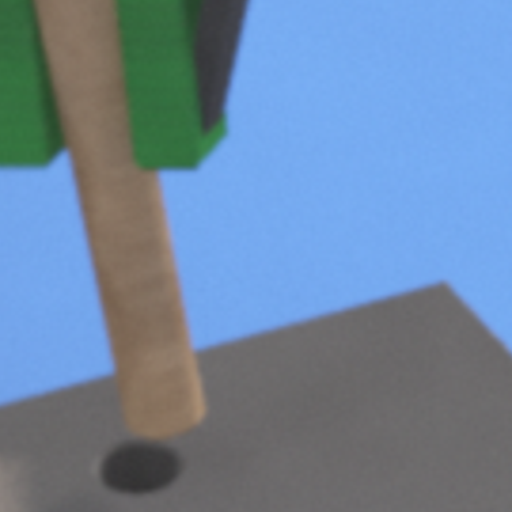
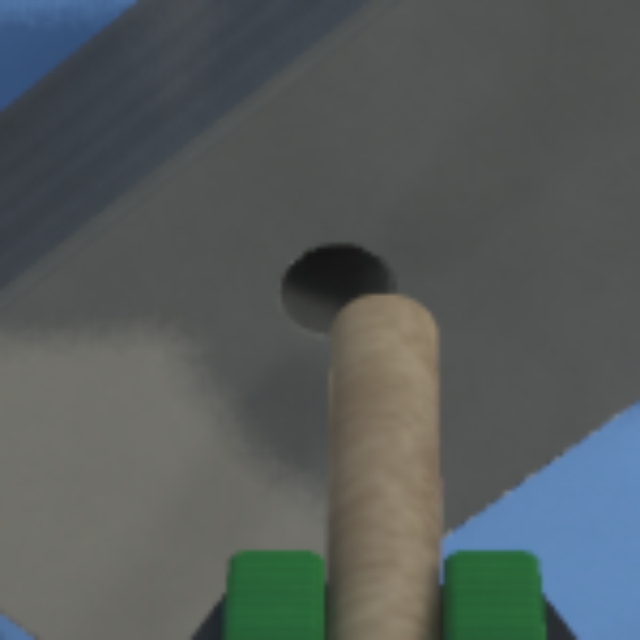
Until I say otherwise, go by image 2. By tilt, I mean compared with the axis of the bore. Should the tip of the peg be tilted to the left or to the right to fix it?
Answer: The tip should be tilted to the left.
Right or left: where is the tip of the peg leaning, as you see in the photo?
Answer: right
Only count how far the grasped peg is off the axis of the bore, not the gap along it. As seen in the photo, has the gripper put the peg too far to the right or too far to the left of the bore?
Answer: It has put it too far to the right.
